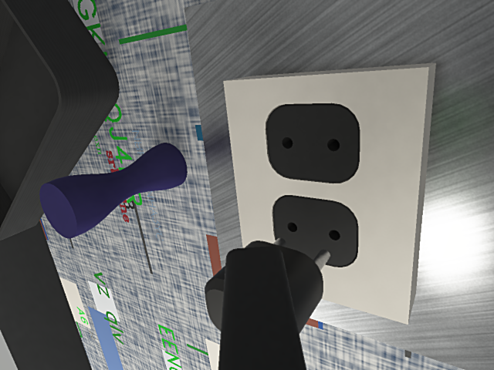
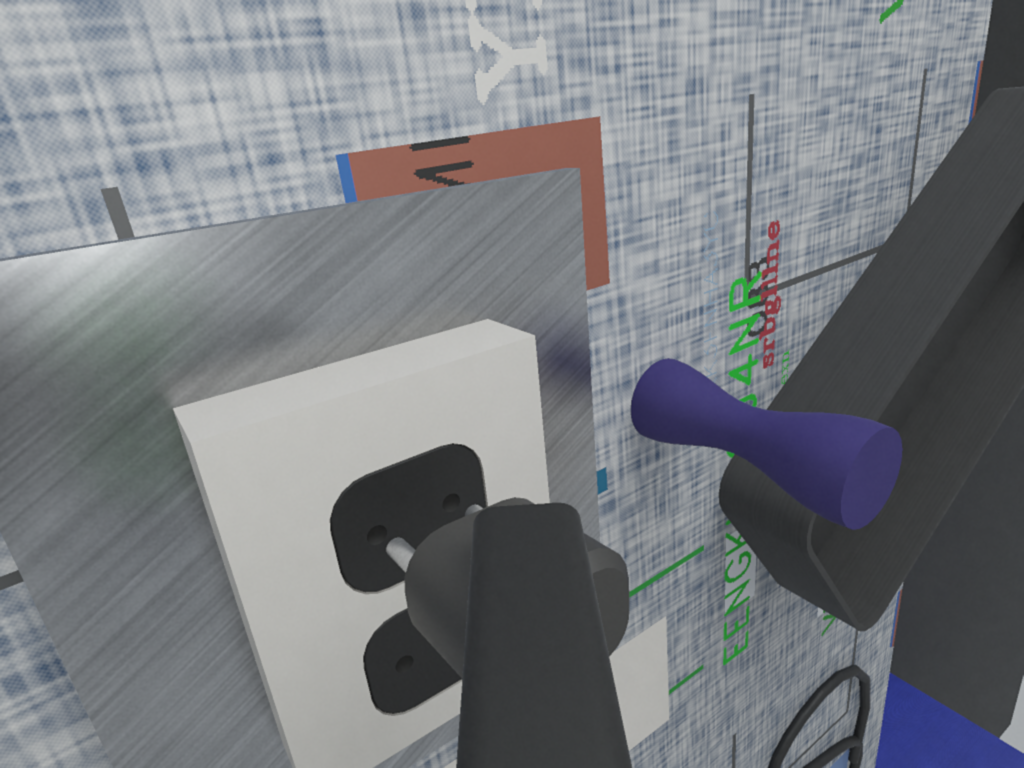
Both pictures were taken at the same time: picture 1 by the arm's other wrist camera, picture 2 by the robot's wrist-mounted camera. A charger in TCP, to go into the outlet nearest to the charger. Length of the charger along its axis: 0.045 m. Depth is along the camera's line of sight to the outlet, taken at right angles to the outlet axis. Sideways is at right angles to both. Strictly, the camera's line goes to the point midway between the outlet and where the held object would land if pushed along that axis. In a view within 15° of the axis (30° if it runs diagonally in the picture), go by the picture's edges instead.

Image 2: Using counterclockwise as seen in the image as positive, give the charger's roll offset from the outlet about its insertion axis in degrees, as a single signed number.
-2

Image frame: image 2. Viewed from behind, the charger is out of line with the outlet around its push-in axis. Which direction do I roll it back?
Counterclockwise

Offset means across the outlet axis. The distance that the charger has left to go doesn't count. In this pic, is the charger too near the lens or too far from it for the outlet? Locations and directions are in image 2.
Too near

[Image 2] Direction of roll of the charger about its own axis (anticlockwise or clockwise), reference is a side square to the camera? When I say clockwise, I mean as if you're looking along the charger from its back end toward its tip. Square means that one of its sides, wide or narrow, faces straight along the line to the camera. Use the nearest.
clockwise

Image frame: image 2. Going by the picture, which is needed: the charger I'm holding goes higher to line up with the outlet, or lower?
lower

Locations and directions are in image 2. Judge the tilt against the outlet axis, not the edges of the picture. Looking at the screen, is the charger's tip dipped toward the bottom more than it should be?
Yes
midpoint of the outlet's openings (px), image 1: (312, 231)
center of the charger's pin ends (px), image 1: (303, 247)
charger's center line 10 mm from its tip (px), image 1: (291, 260)
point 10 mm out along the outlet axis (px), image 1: (303, 242)
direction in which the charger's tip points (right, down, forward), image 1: [0.55, -0.37, 0.74]
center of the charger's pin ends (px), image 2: (434, 529)
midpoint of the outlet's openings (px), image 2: (415, 518)
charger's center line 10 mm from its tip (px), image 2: (458, 548)
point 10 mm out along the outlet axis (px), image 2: (435, 537)
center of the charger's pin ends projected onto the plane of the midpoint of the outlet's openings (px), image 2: (413, 509)
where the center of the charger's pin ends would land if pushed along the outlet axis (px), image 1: (312, 236)
